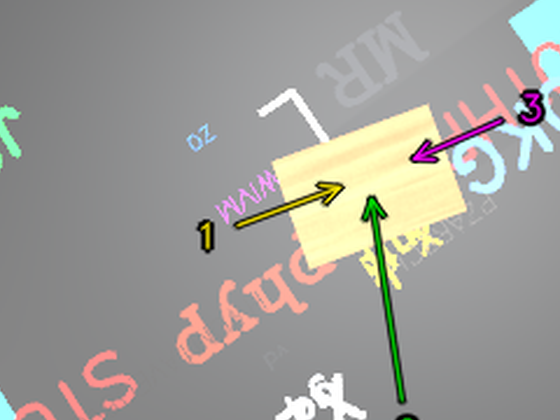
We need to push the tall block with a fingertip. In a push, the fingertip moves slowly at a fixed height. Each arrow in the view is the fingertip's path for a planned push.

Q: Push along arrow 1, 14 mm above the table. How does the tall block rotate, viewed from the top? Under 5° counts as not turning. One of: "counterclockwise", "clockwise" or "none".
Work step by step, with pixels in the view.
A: The push goes from (237, 225) to (339, 187).
In the view, it goes mostly right.
The center of mass is at (369, 179).
The push's line passes through the center of mass.
Pushing right, through the center of mass, slides it with almost no turn.
Answer: none
